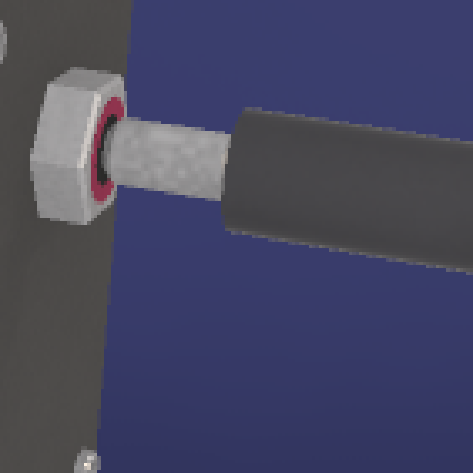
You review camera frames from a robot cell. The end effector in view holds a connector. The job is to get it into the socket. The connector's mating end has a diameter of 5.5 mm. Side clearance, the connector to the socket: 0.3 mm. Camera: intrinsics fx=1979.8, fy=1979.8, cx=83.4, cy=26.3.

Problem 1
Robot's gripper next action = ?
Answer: It's lined up and straight, so slide it straight in.
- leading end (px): [109, 148]
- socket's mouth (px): [107, 149]
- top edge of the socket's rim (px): [113, 113]
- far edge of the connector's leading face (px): [116, 149]
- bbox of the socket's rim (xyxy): [95, 113, 119, 185]
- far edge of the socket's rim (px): [117, 151]
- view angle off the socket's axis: 74 degrees
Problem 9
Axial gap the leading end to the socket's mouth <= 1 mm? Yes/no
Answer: yes
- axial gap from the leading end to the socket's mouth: 0.2 mm
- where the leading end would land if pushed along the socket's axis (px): [108, 148]
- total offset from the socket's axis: 0.1 mm
